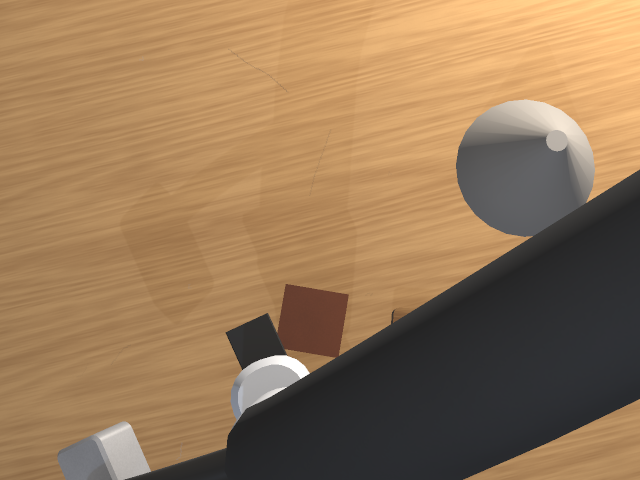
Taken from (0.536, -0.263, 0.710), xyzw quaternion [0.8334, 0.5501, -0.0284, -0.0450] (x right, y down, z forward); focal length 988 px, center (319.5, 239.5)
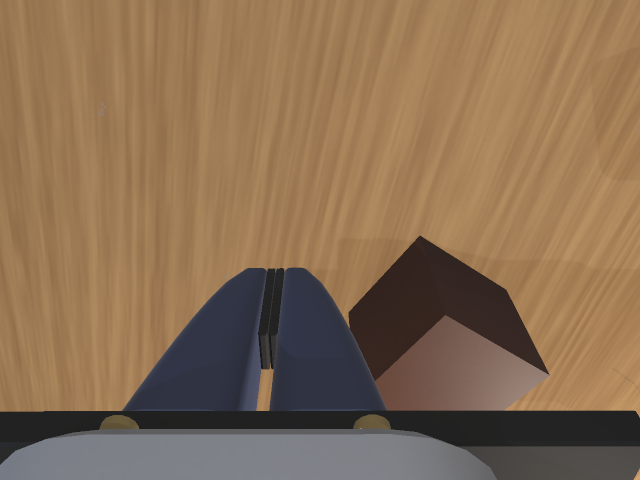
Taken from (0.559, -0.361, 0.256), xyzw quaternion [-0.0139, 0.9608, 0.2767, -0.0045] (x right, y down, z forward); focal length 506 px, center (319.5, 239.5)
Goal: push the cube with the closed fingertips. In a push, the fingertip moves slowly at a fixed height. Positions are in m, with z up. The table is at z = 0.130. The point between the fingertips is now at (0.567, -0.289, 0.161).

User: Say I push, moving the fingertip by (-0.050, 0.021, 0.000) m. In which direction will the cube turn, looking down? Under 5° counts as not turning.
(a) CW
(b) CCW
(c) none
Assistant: a

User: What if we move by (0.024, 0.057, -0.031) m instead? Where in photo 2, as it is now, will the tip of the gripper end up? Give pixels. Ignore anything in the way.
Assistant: (217, 359)

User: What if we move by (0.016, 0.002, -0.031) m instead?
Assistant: (230, 225)

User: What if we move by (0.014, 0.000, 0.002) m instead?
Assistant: (216, 289)

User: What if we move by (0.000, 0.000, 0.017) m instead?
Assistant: (271, 333)
